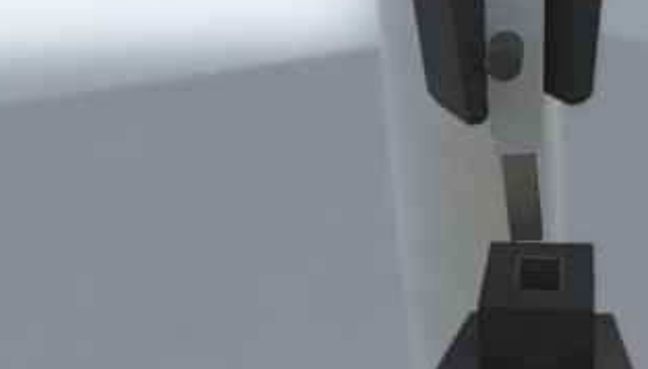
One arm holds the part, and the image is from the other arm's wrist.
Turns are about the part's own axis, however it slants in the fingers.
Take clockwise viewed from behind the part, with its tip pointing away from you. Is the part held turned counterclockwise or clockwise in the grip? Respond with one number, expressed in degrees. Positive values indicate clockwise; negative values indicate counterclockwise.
+31
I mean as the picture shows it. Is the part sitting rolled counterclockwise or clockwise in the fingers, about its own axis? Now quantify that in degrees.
Clockwise, 31°
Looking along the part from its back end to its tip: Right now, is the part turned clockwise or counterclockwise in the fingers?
Clockwise
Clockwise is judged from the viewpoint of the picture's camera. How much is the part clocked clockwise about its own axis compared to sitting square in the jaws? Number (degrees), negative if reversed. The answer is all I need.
+31
